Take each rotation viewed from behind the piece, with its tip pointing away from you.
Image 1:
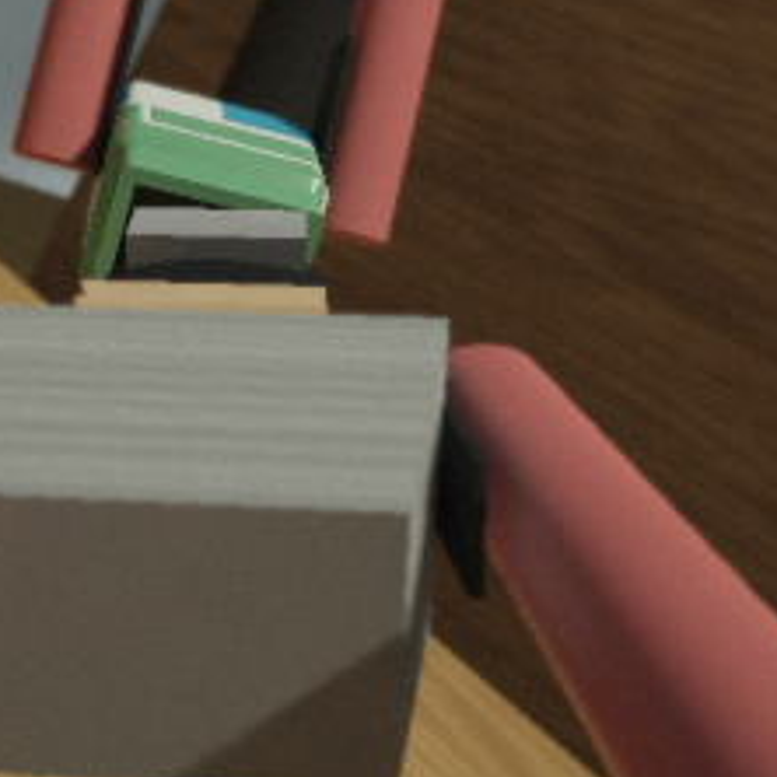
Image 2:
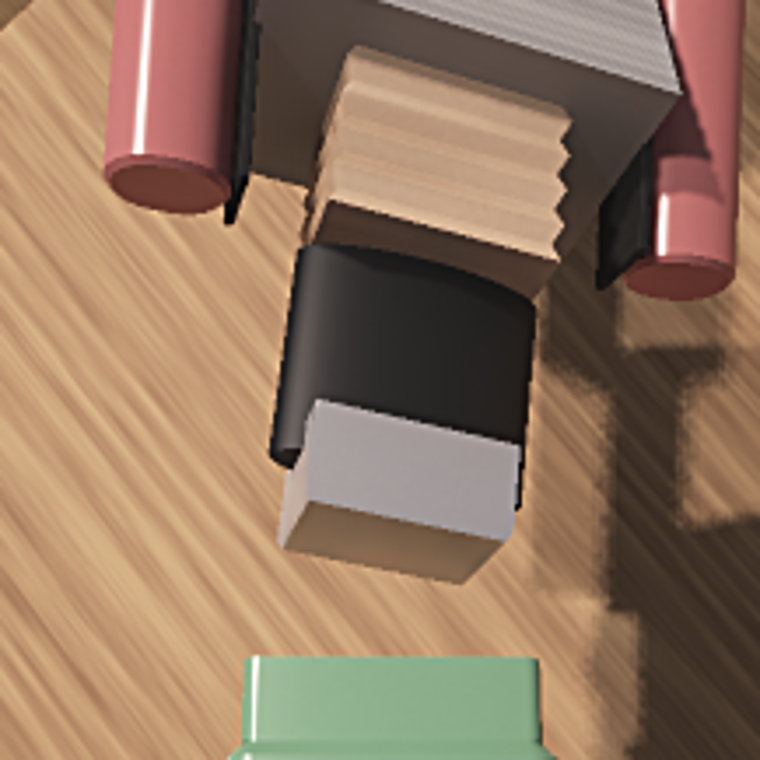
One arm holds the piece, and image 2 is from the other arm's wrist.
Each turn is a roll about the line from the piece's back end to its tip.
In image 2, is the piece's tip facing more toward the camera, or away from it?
toward

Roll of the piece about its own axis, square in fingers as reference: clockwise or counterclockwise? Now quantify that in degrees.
0°

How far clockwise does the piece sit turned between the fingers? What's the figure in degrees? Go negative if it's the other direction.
0
